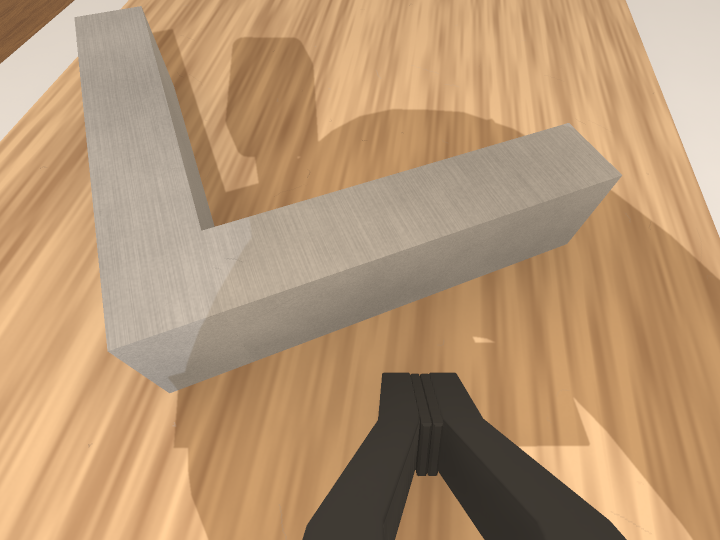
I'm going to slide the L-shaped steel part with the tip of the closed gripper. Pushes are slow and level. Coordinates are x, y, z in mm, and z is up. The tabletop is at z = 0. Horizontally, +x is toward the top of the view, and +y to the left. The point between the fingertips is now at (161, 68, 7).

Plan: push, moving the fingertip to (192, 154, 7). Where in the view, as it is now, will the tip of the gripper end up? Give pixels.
(115, 285)

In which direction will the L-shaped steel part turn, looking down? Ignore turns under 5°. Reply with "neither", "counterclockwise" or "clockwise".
clockwise
